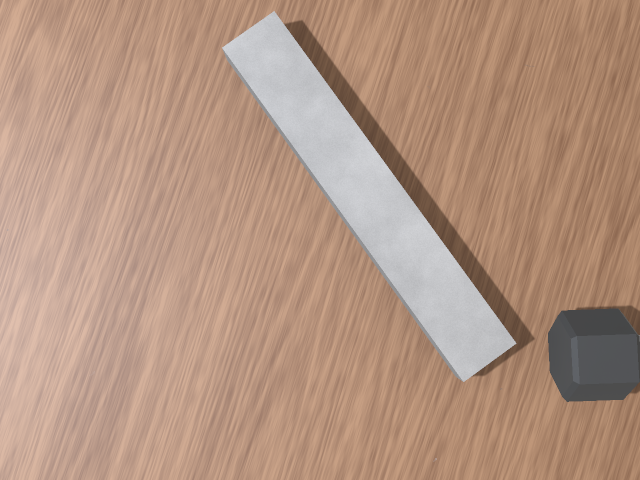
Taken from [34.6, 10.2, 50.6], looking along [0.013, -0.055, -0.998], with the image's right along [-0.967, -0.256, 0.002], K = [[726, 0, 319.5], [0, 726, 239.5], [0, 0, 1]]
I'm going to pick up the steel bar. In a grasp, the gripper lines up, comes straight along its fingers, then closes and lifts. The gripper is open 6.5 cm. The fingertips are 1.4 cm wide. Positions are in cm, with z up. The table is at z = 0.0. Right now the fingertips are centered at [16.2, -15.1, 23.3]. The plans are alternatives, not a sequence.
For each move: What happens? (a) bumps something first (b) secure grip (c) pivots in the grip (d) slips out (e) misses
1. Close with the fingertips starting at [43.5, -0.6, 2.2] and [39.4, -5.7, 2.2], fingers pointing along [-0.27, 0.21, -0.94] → c
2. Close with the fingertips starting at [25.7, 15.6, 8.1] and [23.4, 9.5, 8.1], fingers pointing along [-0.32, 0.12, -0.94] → e
